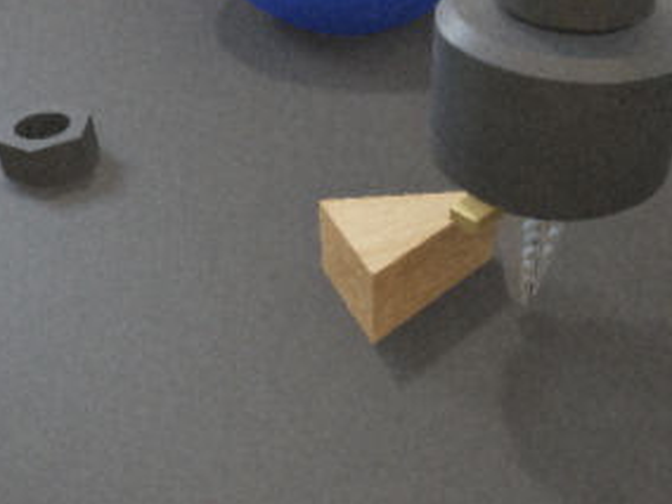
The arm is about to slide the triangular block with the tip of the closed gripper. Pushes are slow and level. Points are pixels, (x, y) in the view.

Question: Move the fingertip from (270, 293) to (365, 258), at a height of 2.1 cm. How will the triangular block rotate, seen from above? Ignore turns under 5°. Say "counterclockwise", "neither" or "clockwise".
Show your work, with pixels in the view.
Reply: In the view, it goes mostly right.
The center of mass is at (398, 255). Projected to the push's height, it's at (398, 246).
The push's line passes through the center of mass.
Pushing right, through the center of mass, slides it with almost no turn.
Answer: neither
